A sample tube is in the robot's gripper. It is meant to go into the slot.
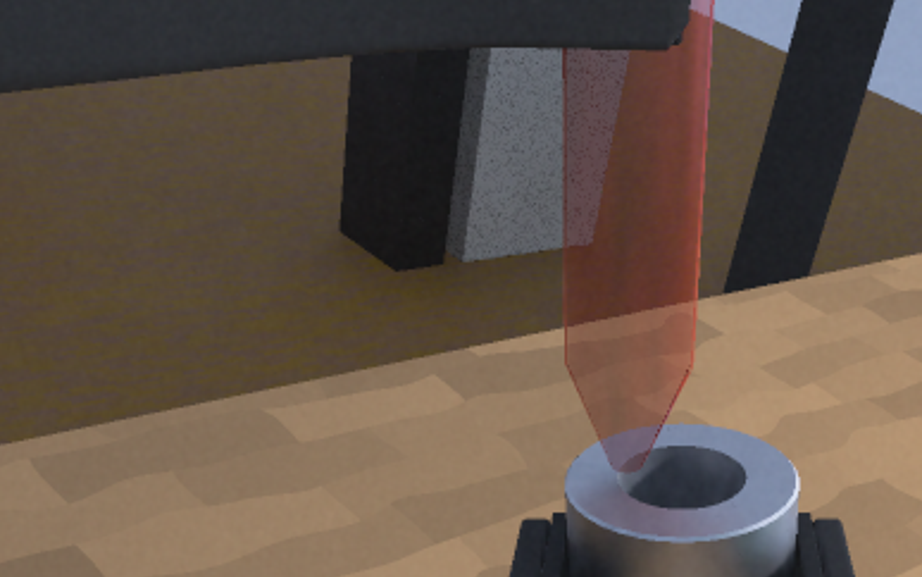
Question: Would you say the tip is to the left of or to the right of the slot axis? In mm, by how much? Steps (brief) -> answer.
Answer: Tip at (626, 465), slot at (681, 476)
Gap along the axis ≈ 1.2 mm
Pushed straight in, it lands at (626, 474)
Its miss has a component of 55.3 px left
Scale that way ≈ 8.28 px/mm
Offset = 55.3 / 8.28 = 6.7 mm
=> left, 6.7 mm
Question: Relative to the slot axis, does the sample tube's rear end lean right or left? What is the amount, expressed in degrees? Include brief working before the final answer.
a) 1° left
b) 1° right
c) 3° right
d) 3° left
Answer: Tip at (626, 465)
30 mm back along its center line: (632, 213)
If it were straight, that would be at (619, 216)
The difference has a component of 12.8 px right
At about 9.4 px/mm, that's 12.8 / 9.4 = 1.4 mm
Its rear end leans asin(1.4 / 30) = 3° that way, so its tip points left
=> c
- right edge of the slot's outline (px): (746, 475)
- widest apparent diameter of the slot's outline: 128 px
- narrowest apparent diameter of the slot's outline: 63 px
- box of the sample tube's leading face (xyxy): [611, 458, 641, 472]
